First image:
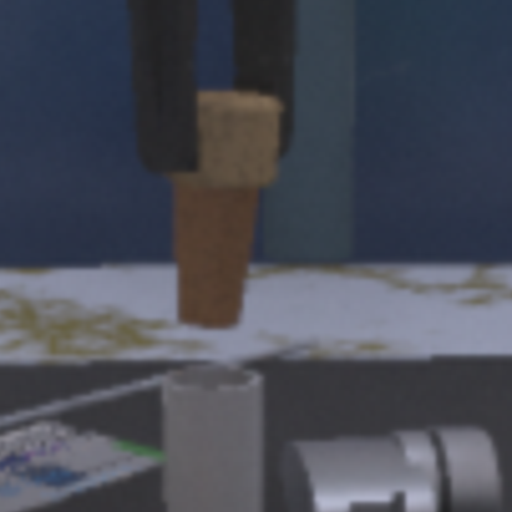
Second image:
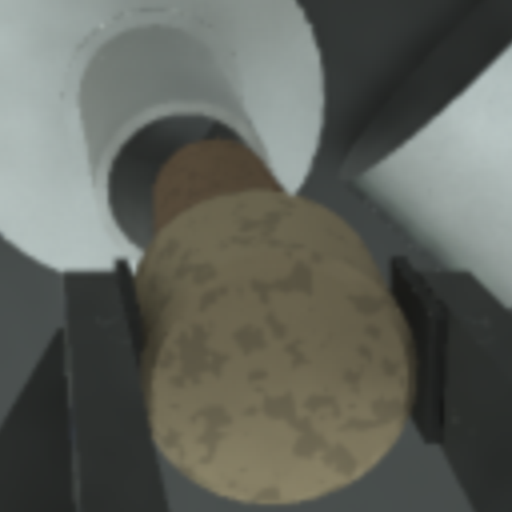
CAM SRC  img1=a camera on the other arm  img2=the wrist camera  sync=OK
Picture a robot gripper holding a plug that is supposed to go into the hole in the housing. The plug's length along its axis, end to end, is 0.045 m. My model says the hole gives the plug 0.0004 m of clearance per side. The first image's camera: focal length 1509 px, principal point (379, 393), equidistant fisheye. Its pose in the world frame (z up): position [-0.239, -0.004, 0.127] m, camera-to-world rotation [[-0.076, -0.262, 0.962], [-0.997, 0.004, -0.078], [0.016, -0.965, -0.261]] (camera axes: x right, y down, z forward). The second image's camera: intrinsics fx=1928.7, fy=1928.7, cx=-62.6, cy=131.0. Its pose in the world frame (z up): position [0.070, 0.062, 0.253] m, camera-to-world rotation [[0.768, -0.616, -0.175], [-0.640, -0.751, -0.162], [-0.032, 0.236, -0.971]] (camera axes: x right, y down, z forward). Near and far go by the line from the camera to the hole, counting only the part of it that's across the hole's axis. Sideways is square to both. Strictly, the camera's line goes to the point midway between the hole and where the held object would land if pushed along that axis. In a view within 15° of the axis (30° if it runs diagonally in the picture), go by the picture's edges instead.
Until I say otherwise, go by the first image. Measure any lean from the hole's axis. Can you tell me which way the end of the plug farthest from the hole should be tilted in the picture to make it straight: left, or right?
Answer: Left
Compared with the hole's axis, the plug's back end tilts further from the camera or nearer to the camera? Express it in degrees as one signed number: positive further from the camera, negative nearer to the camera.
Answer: -2.2
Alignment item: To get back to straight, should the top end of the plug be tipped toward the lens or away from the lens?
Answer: The top end should be tipped 2.2° away from the lens.
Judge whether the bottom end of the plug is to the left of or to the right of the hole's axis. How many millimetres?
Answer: 0.4 mm left
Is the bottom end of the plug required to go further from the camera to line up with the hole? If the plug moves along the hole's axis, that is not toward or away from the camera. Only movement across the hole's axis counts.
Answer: No
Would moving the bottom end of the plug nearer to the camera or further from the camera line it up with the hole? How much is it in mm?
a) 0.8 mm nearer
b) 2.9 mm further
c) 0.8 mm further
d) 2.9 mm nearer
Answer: d
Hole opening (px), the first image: (211, 378)
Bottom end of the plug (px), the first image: (209, 321)
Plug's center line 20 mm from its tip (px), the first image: (214, 222)
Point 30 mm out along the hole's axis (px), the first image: (210, 228)
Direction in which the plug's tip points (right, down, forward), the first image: [-0.08, 0.95, 0.29]
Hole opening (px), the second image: (184, 188)
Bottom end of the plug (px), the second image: (213, 196)
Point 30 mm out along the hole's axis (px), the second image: (214, 274)
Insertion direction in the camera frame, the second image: [0.03, -0.24, 0.97]
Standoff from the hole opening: 11.0 mm
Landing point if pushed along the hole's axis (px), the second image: (203, 169)
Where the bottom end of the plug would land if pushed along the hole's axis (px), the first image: (209, 374)
